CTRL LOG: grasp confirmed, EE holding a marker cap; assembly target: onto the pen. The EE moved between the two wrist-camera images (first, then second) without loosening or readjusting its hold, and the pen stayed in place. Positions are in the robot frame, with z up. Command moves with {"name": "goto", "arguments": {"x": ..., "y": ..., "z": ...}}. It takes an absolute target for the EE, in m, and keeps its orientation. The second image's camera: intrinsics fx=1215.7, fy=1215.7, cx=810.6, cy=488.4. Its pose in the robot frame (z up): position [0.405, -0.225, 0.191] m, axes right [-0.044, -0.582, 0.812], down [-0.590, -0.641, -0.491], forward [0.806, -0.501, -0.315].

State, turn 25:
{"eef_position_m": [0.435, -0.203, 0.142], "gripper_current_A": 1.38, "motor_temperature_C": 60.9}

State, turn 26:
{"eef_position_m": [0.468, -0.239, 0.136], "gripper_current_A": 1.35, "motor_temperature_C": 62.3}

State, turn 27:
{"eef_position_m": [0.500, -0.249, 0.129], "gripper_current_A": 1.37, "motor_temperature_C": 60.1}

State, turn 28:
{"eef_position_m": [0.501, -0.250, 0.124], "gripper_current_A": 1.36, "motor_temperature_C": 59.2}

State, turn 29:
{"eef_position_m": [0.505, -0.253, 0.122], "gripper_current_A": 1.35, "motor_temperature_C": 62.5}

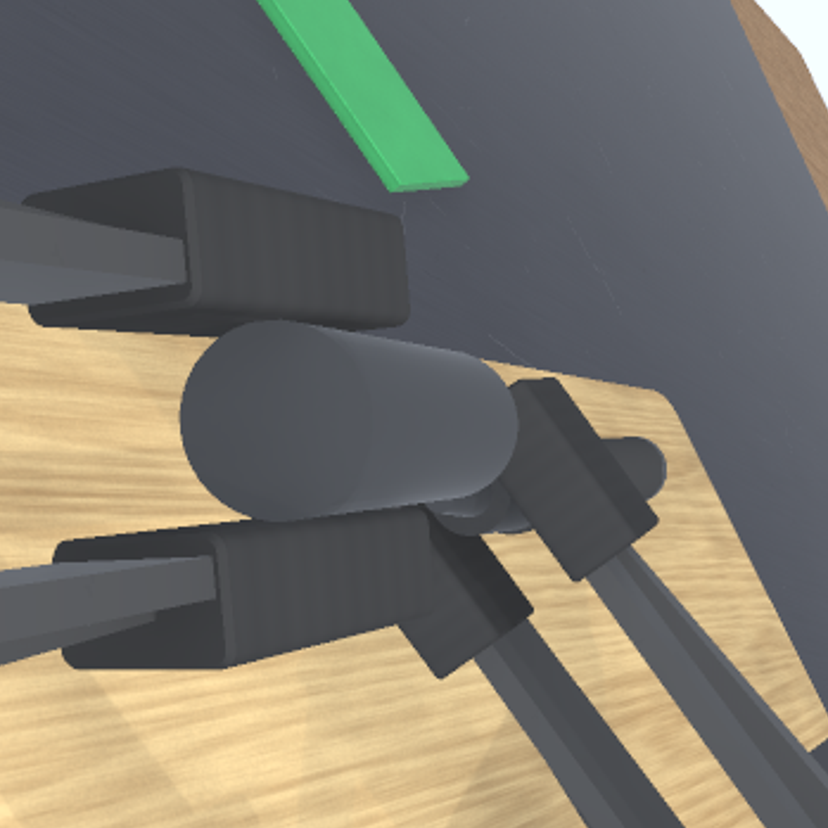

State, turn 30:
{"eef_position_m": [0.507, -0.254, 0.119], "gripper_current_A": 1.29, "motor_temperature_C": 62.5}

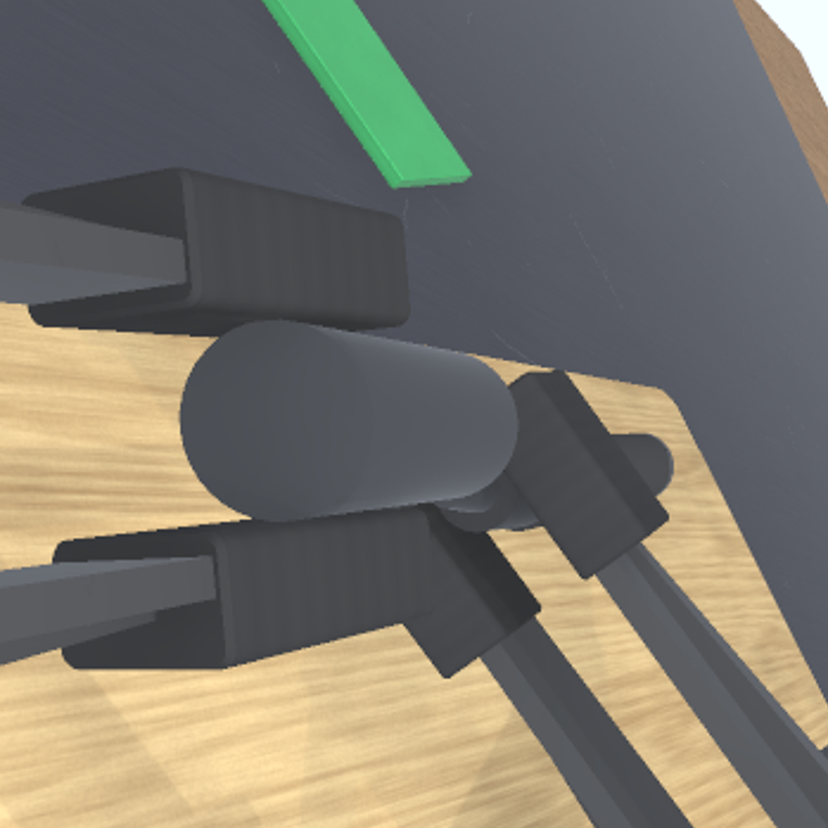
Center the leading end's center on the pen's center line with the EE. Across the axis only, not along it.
{"name": "goto", "arguments": {"x": 0.503, "y": -0.258, "z": 0.113}}
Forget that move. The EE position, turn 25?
[0.435, -0.203, 0.142]
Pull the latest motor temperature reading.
62.5 C
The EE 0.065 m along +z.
{"name": "goto", "arguments": {"x": 0.507, "y": -0.254, "z": 0.184}}
